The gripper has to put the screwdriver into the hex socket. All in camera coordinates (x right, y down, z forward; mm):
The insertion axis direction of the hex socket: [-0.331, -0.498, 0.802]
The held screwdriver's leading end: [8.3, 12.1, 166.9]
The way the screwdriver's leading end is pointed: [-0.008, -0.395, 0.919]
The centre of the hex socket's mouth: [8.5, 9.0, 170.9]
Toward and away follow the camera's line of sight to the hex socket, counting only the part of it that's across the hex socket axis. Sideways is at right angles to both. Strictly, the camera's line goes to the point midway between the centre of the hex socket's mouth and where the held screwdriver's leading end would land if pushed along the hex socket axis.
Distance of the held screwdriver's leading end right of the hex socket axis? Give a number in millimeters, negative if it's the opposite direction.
-2
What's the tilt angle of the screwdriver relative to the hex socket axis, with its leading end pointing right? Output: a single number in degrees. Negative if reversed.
12
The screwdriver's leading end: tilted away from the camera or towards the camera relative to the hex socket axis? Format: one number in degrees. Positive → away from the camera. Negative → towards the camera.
17
